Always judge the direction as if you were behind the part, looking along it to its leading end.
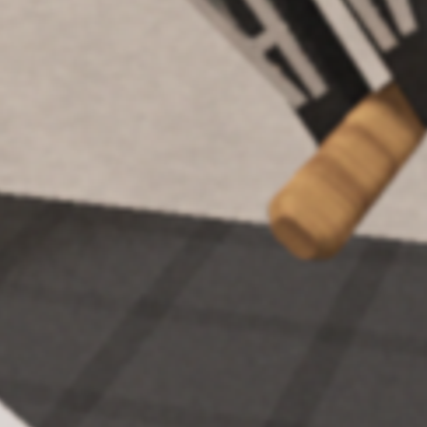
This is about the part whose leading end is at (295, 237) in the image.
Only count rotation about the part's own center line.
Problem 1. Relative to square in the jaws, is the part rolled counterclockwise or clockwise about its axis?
clockwise
